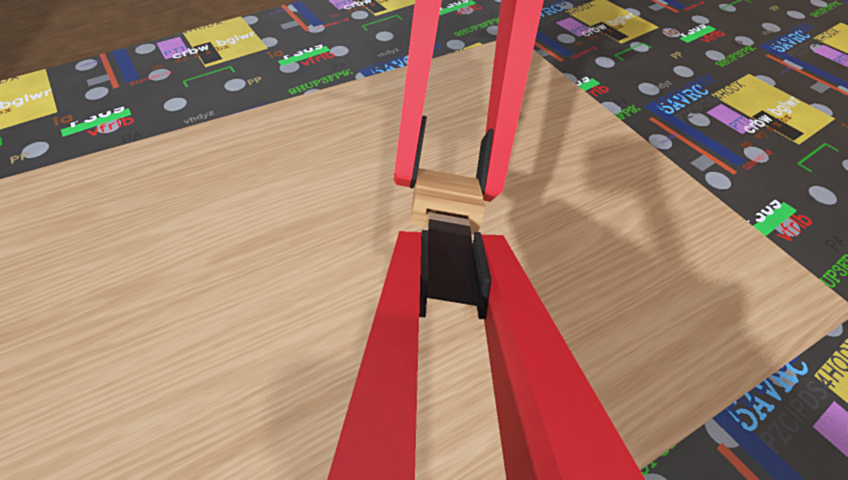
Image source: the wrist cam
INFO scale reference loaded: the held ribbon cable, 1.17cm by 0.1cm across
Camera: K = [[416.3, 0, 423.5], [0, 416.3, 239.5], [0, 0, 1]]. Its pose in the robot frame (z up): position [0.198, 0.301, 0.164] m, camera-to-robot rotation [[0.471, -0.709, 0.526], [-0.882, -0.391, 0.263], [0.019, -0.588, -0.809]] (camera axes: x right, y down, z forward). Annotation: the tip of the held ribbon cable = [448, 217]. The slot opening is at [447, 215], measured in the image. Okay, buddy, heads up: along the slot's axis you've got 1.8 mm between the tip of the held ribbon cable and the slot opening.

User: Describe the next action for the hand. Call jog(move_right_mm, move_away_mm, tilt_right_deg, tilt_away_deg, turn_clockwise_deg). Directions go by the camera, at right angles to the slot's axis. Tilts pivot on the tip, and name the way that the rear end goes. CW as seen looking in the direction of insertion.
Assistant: jog(-0.3, 0.2, 0, 0, 0)
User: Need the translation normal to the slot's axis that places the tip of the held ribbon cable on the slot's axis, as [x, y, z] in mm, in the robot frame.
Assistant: [-0.2, 0.2, -0.2]
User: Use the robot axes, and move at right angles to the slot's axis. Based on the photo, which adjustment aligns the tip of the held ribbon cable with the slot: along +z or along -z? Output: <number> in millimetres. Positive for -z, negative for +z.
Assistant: 0
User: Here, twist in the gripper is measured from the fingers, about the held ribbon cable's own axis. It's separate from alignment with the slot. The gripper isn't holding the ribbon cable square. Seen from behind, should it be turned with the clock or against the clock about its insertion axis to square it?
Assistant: It should be turned against the clock.
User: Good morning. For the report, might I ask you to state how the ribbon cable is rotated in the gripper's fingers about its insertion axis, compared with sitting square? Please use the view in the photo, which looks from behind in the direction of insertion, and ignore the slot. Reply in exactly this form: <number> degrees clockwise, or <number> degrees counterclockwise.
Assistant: 8.4 degrees clockwise
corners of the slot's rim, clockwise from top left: [426, 208], [469, 216], [467, 222], [425, 214]
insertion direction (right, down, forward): [0.01, -0.49, 0.87]
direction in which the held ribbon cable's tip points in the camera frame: [0.02, -0.49, 0.87]
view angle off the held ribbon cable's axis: 26.4°
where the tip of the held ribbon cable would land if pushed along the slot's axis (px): [448, 214]
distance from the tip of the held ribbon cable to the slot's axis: 0 mm
